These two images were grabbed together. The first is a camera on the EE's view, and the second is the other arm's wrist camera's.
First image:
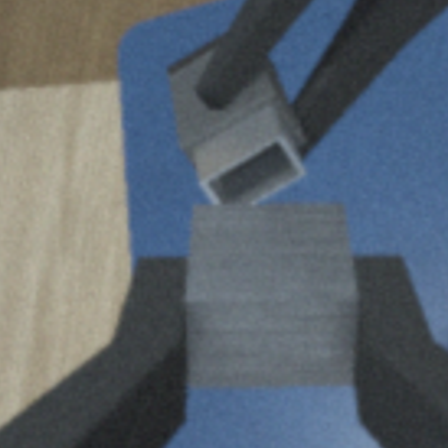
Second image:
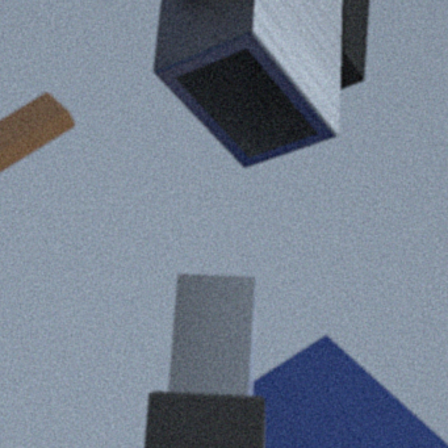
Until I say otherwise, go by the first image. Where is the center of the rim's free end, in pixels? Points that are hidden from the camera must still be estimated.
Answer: (253, 178)

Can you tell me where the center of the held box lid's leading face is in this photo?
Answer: (268, 243)

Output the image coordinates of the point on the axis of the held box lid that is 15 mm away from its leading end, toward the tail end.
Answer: (269, 293)

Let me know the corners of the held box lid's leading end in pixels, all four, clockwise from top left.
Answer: (193, 203), (343, 202), (339, 282), (196, 283)

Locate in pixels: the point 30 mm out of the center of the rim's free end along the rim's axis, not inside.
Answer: (273, 248)

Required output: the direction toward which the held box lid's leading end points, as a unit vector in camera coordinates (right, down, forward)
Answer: [0.01, -0.55, 0.83]

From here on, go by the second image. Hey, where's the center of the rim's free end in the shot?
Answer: (218, 303)

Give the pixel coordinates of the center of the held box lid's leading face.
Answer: (248, 106)

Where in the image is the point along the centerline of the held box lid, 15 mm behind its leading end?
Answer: (253, 29)

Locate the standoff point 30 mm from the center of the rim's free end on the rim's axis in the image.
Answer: (231, 116)

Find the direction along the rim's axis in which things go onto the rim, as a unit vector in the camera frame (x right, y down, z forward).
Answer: [-0.09, 0.95, -0.31]

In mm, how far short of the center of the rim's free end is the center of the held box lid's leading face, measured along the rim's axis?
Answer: 32 mm

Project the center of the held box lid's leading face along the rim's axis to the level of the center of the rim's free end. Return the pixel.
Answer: (235, 304)

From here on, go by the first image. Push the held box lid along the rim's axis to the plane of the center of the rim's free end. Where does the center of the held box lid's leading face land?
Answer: (247, 169)

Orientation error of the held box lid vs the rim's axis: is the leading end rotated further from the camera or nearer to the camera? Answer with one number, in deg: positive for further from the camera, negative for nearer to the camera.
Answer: -2

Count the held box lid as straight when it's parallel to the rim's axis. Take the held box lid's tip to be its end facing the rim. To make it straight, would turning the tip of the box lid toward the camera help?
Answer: No

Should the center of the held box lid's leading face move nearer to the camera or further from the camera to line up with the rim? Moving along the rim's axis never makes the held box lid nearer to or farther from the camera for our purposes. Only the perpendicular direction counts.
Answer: Further

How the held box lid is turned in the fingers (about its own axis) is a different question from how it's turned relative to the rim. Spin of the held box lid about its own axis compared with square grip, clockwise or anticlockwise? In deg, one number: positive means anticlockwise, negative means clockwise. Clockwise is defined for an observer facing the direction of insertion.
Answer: 0

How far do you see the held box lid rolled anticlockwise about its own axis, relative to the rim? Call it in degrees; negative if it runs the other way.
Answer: -30

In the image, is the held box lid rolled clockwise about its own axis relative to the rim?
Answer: Yes

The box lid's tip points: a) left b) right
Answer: b
